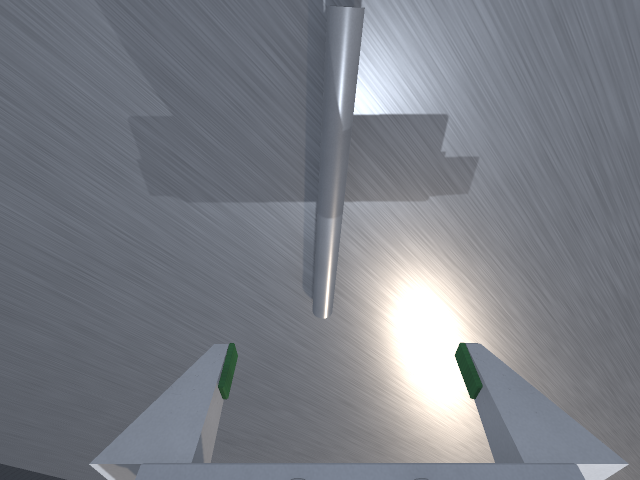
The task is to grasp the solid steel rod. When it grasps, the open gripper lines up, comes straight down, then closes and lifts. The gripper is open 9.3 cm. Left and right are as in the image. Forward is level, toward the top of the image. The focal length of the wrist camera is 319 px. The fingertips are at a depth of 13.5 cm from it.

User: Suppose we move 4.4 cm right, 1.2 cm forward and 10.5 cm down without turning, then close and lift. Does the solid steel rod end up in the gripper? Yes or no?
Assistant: No

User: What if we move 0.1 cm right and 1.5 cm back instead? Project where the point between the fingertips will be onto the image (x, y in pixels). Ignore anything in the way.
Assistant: (347, 368)

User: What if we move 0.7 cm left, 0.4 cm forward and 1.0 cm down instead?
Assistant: (328, 322)
